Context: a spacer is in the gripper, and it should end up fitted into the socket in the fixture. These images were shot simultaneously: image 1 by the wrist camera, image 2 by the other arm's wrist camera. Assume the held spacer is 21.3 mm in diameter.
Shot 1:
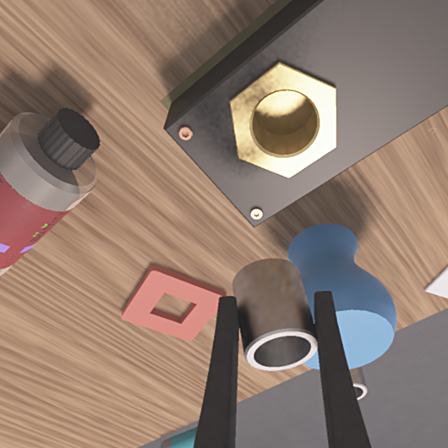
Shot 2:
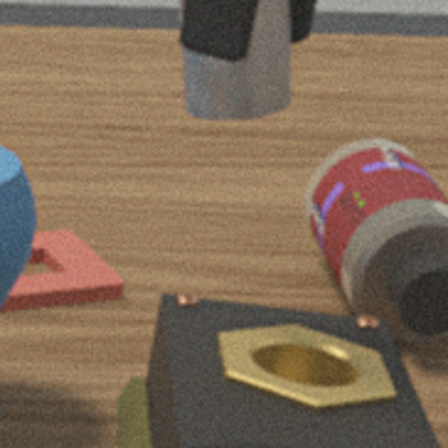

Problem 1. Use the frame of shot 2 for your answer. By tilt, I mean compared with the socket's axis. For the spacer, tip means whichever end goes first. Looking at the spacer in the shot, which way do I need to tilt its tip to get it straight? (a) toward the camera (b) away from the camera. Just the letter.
a
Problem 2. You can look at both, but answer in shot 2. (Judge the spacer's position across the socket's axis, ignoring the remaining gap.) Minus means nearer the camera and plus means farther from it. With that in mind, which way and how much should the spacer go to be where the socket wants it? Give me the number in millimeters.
-19 mm
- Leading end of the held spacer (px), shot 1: (266, 281)
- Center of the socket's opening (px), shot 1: (284, 125)
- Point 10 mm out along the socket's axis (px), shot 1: (286, 139)
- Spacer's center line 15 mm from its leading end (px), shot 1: (275, 320)
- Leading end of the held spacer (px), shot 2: (237, 103)
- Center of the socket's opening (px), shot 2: (306, 361)
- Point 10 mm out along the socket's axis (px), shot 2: (316, 316)
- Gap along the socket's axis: 44 mm
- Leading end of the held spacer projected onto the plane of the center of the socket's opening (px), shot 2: (199, 305)
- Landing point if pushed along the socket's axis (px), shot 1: (264, 204)
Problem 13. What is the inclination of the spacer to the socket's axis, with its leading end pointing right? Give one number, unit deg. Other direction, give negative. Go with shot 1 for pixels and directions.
-8.8
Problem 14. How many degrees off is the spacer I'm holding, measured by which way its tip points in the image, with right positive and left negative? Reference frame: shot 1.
-8.8°
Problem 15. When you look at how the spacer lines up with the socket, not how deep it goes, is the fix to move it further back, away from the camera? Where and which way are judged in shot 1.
No
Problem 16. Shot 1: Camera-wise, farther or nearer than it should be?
Farther
